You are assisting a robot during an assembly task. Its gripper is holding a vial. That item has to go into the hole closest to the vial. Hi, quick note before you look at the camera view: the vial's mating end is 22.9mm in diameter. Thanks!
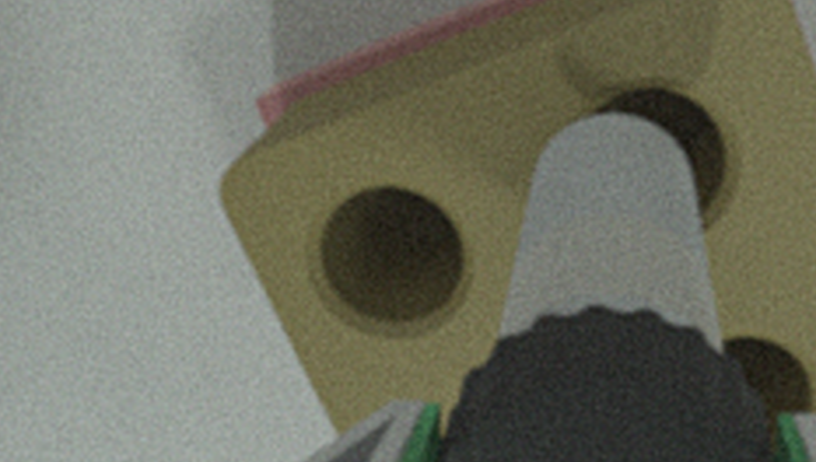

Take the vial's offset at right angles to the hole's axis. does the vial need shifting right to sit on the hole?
yes
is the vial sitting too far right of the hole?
no
